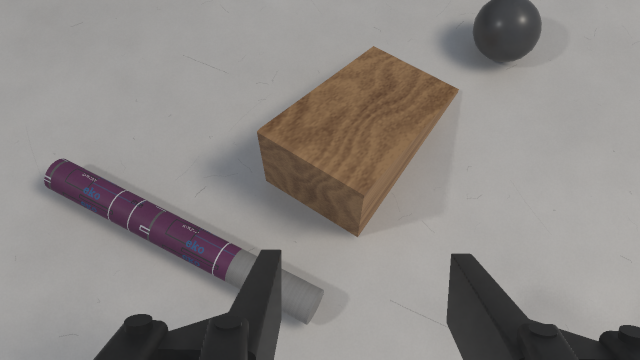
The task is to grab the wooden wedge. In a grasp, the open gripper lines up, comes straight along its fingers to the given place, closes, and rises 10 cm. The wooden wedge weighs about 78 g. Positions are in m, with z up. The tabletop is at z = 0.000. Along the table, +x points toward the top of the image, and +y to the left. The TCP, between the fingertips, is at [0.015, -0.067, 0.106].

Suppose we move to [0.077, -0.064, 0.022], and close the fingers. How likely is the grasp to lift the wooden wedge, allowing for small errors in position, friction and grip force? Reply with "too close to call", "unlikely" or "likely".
unlikely

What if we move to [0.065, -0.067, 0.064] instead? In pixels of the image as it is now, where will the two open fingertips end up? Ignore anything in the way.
[293, 184] and [410, 186]

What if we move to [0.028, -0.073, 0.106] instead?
[306, 236] and [466, 239]

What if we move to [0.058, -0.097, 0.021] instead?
[368, 246] and [468, 248]

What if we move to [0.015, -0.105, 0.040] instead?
[400, 339] and [518, 342]

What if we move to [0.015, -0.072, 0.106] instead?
[302, 285] and [469, 288]

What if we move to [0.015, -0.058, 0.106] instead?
[245, 285] and [411, 288]
